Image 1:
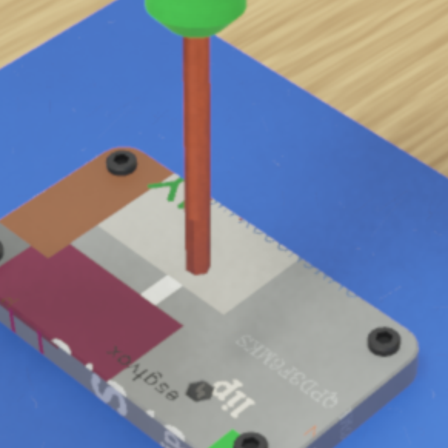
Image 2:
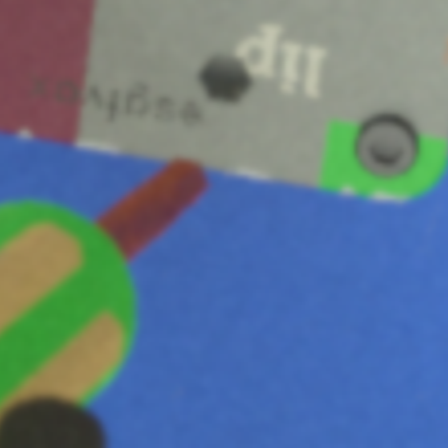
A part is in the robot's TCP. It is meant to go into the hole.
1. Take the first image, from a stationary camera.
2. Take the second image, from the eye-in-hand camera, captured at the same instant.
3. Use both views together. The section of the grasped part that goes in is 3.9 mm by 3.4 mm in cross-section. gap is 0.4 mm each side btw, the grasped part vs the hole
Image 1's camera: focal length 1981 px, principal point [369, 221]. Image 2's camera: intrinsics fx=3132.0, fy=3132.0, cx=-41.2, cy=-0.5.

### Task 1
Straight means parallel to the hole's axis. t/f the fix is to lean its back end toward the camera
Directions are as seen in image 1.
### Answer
true

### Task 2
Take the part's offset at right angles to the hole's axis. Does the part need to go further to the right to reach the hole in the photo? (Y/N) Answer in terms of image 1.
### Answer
N

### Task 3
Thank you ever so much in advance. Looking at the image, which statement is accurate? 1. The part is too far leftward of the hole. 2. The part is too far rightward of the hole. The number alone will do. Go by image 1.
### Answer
2

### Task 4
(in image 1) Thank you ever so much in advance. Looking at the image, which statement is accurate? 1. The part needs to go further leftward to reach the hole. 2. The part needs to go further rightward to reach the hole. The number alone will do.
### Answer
1

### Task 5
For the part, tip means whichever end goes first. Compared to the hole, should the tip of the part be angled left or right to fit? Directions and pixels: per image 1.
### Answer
Right.

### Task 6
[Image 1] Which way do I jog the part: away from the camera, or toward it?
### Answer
toward
